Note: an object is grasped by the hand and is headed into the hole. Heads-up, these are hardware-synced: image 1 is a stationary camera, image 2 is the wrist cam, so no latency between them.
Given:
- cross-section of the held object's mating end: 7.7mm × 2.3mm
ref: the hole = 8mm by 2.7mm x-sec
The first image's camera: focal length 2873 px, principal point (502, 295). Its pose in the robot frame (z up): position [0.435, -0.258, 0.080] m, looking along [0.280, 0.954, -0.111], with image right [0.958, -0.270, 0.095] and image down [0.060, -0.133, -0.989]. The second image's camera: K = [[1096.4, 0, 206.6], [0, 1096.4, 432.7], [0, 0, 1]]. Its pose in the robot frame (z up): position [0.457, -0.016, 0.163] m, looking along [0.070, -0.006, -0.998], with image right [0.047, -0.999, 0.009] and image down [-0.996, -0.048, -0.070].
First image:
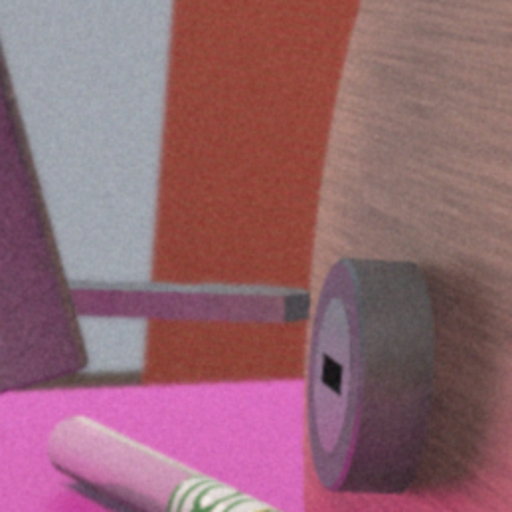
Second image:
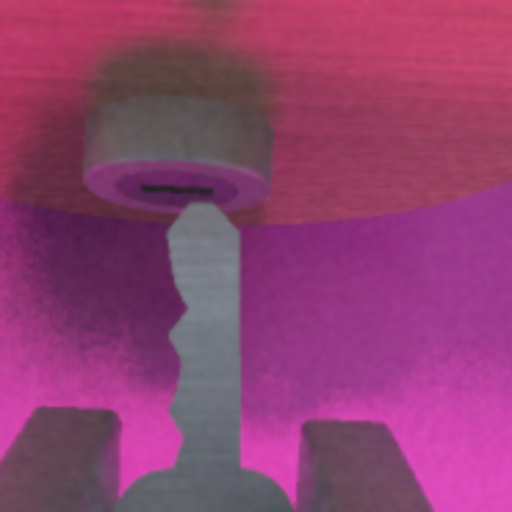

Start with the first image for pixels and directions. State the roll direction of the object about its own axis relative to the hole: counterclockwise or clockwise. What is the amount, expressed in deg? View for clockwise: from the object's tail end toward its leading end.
0°
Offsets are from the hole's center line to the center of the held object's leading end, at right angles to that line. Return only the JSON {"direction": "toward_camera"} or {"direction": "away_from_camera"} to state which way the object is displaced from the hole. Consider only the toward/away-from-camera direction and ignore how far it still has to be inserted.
{"direction": "toward_camera"}
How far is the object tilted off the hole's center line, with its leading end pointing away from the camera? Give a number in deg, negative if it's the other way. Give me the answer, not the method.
3
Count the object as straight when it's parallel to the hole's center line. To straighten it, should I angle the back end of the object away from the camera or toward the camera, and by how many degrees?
Away from the camera, 3 degrees
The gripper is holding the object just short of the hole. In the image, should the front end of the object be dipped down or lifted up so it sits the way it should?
down
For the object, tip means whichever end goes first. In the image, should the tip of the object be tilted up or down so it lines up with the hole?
down
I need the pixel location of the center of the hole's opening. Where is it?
(332, 374)
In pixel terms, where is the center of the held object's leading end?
(306, 304)
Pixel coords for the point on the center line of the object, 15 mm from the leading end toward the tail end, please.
(137, 298)
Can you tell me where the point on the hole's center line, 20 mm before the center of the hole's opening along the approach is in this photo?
(108, 362)
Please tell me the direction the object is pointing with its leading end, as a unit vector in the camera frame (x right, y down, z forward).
[0.94, 0.03, 0.33]
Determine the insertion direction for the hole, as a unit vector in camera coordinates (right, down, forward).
[0.96, 0.06, 0.28]
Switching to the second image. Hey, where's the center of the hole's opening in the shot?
(177, 189)
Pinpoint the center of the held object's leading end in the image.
(201, 205)
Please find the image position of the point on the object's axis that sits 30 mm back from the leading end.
(203, 494)
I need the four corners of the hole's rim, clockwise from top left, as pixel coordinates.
(140, 183), (213, 187), (213, 194), (141, 191)
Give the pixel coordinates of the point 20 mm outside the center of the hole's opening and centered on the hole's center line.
(168, 369)
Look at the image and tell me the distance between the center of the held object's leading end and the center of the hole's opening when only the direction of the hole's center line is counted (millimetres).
3.5 mm
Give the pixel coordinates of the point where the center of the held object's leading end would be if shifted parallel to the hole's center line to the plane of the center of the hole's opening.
(202, 172)
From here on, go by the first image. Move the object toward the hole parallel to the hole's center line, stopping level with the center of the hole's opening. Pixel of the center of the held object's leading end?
(345, 306)
